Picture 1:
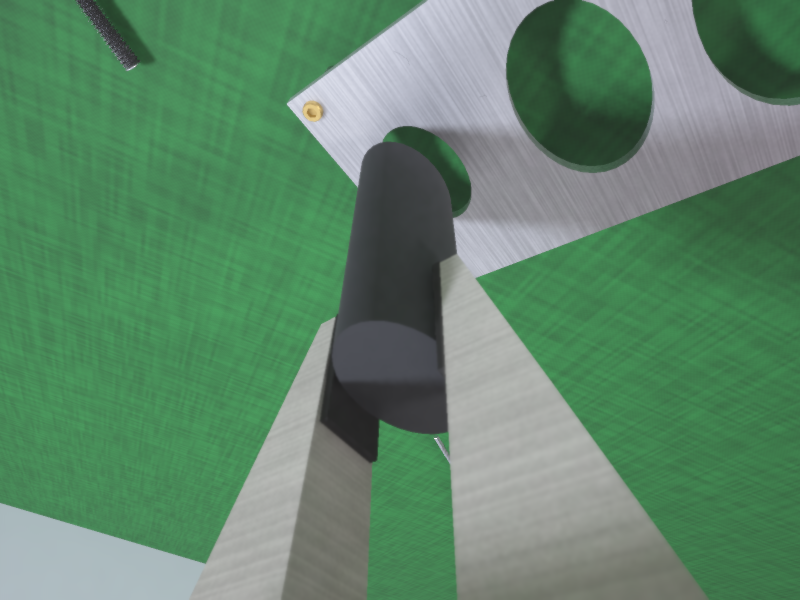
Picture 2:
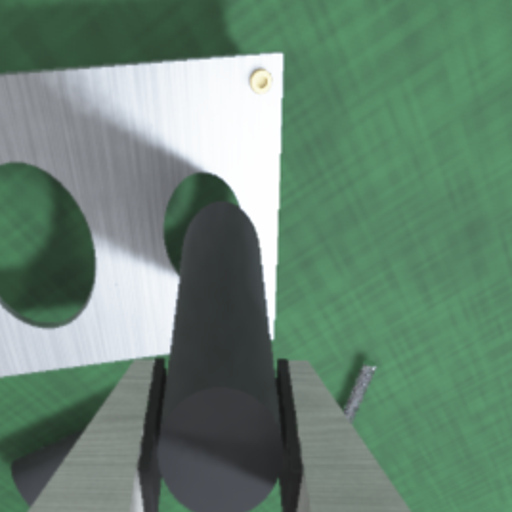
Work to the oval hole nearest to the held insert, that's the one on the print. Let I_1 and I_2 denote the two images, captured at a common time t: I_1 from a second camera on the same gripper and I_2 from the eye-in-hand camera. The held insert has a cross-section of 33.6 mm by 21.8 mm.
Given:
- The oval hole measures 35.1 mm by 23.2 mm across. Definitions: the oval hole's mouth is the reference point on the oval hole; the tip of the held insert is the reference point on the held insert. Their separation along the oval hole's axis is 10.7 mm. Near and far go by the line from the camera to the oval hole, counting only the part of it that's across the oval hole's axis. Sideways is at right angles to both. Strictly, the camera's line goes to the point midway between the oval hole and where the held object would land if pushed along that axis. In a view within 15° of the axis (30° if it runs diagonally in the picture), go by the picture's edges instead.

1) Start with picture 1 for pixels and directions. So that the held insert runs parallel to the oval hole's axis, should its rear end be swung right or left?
Left

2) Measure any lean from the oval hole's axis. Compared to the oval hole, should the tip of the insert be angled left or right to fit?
Right.

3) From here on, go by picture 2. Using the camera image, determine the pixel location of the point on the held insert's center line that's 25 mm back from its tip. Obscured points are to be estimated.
[221, 311]

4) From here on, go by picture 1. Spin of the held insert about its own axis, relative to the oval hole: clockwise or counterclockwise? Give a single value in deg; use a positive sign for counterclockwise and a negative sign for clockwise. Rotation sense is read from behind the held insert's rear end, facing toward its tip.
-2

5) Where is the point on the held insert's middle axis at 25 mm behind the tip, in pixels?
[406, 241]

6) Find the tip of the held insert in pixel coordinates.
[407, 192]

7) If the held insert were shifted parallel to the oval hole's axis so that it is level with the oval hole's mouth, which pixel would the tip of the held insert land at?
[412, 171]

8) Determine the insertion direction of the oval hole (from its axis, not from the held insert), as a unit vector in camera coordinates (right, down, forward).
[0.16, -0.73, 0.67]

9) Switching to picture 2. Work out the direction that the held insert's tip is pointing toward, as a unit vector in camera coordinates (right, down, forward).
[0.02, -0.64, 0.77]

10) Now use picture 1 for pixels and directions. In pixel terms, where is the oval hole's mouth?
[426, 175]

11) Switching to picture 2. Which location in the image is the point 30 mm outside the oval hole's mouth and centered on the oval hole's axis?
[224, 285]

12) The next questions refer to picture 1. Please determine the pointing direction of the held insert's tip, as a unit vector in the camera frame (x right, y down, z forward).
[0.02, -0.64, 0.77]

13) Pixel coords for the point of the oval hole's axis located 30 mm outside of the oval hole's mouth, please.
[412, 240]

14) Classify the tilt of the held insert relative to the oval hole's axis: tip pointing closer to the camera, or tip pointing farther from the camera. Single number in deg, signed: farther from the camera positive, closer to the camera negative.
+9

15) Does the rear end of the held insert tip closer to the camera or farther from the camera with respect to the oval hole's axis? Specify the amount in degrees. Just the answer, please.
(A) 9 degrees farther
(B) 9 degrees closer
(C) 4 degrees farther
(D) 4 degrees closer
B

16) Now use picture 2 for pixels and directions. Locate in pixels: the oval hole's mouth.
[204, 234]

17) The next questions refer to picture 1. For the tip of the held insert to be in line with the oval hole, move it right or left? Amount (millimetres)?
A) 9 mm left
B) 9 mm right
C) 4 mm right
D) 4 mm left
C

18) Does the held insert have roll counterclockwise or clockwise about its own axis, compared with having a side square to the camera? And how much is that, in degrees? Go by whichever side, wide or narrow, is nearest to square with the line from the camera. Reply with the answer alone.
33 degrees counterclockwise

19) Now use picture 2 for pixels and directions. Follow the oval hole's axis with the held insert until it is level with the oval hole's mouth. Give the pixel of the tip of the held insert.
[214, 243]

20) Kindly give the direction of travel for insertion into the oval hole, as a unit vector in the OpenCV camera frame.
[-0.18, -0.61, 0.77]

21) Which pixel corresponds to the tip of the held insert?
[221, 260]
